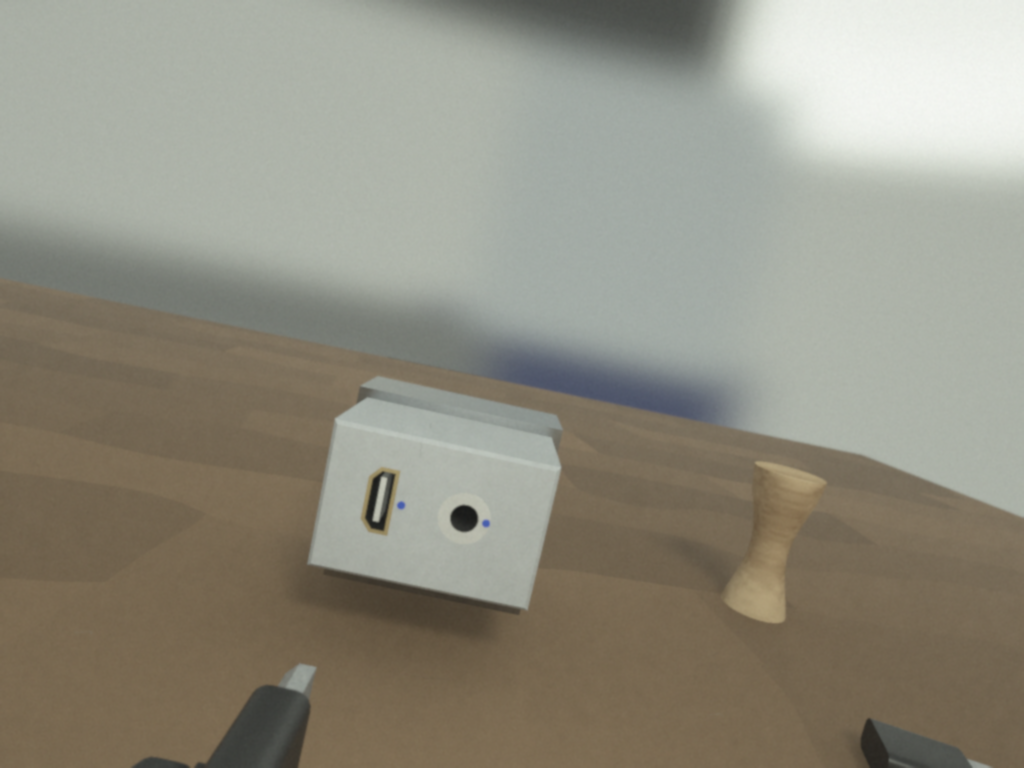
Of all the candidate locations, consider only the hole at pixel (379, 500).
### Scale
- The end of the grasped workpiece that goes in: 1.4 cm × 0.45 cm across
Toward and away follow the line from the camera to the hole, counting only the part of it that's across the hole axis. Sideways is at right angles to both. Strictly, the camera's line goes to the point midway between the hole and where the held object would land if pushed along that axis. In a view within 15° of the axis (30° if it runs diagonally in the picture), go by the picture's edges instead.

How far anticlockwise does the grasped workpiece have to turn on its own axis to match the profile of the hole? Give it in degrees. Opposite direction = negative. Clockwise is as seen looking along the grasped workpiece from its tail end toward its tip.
1
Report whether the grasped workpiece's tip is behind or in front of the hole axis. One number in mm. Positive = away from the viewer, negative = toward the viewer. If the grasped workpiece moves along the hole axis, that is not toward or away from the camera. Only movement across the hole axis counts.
15.0
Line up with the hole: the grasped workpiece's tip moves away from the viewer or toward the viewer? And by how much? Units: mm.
15.0 mm toward
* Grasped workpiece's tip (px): (294, 703)
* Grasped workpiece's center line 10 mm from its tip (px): (270, 747)
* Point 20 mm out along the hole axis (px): (360, 529)
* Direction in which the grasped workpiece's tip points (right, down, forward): [-0.01, -0.12, 0.99]
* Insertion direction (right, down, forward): [-0.01, -0.12, 0.99]
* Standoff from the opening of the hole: 55.1 mm
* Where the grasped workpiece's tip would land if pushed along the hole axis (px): (369, 562)
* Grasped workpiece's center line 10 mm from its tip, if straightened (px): (270, 747)
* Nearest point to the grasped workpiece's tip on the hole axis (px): (307, 609)
